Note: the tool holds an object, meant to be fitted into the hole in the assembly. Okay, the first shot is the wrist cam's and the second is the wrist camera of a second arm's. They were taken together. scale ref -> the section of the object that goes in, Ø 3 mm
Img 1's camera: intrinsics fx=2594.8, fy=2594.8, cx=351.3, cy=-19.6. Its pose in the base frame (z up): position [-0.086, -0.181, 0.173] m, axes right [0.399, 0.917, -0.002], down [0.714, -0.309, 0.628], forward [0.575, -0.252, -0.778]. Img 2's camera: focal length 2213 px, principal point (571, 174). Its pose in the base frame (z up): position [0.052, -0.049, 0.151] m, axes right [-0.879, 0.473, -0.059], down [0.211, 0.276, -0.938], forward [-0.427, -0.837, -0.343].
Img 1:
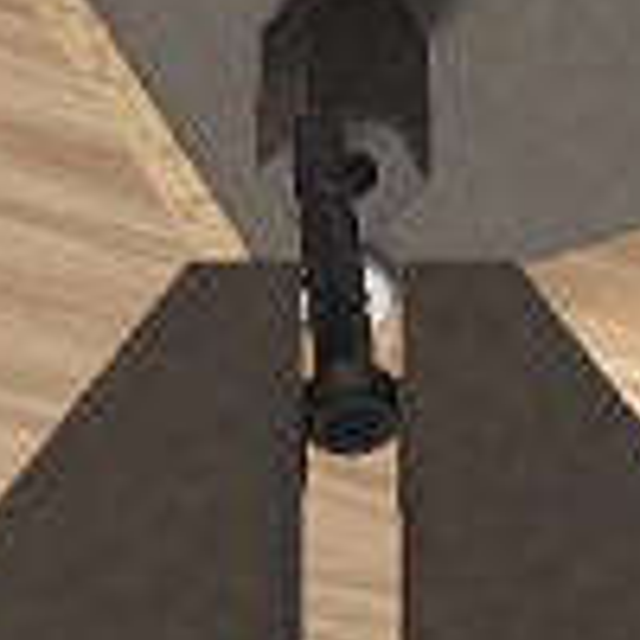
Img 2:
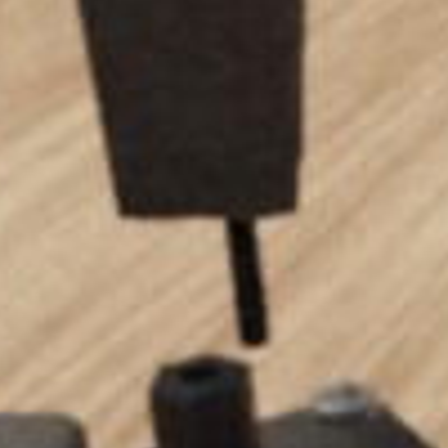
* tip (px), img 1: (316, 129)
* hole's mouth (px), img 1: (344, 174)
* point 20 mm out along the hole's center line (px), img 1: (342, 462)
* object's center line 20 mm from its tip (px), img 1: (351, 420)
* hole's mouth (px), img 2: (199, 373)
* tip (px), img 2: (255, 342)
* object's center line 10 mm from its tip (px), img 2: (242, 240)
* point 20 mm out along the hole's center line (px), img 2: (171, 156)
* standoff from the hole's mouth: 2 mm
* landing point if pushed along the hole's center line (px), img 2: (257, 361)
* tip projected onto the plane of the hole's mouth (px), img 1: (316, 105)

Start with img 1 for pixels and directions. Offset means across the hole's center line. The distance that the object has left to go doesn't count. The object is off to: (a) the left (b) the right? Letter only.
a

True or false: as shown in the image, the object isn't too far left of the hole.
False

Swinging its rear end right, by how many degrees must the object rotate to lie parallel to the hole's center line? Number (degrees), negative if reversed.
-5

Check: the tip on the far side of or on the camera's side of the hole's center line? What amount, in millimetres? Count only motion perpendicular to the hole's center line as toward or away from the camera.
camera's side, 5 mm

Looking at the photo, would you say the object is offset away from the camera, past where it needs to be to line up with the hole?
No
